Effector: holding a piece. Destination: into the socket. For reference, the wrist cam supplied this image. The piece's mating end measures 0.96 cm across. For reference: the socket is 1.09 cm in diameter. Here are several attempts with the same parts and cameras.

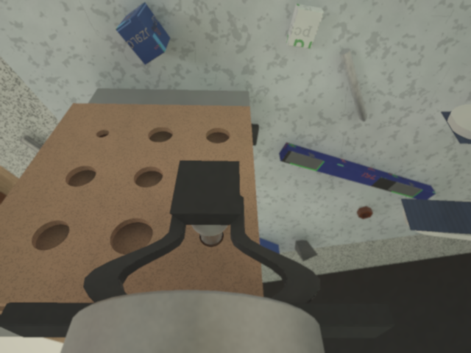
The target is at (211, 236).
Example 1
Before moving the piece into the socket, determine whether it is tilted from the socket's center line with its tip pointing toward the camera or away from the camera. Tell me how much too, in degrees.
0 degrees
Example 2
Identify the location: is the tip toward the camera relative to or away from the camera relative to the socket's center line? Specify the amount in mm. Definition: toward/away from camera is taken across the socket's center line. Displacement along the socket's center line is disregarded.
0.0 mm
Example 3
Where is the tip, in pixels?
(211, 235)
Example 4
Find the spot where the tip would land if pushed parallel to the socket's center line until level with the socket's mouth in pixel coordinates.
(211, 236)
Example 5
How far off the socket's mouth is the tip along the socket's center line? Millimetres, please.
0.6 mm

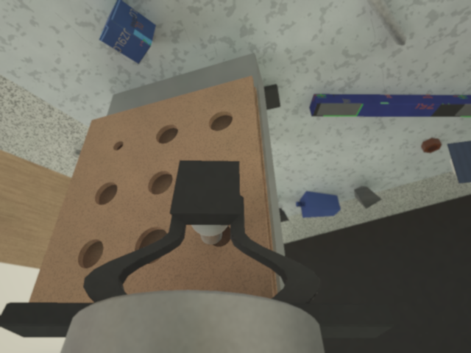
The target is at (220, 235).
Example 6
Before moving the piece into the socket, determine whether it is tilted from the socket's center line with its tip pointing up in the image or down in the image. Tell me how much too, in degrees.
10 degrees down
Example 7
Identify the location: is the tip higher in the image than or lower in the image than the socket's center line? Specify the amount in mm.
1.0 mm lower
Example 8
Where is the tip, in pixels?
(211, 235)
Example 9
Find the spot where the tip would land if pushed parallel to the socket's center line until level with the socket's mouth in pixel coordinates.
(214, 237)
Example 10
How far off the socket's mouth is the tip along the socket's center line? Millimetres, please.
3.3 mm

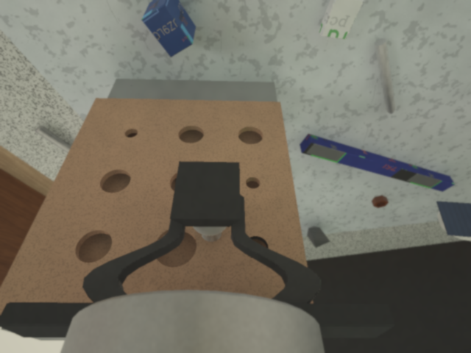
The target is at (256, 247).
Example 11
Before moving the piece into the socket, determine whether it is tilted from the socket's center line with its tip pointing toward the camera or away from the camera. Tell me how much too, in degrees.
0 degrees
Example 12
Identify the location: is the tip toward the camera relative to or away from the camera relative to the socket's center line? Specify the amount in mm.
5.5 mm away
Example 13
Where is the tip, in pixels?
(211, 232)
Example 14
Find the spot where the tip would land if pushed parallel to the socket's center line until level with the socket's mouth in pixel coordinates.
(211, 233)
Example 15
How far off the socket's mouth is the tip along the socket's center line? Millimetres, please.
1.2 mm

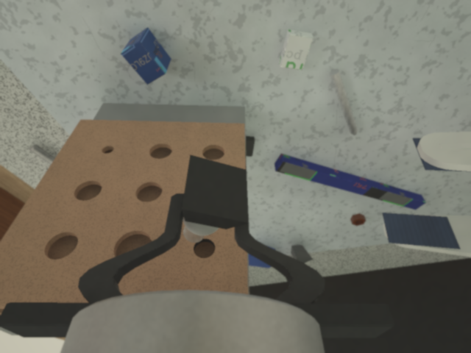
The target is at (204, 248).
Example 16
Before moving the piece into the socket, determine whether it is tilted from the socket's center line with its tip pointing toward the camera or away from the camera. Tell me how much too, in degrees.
5 degrees away
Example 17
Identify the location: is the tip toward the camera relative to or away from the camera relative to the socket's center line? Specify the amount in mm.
2.0 mm toward
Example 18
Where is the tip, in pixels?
(193, 233)
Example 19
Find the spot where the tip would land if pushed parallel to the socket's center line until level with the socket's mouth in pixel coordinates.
(196, 253)
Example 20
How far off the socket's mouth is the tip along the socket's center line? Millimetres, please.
18.8 mm
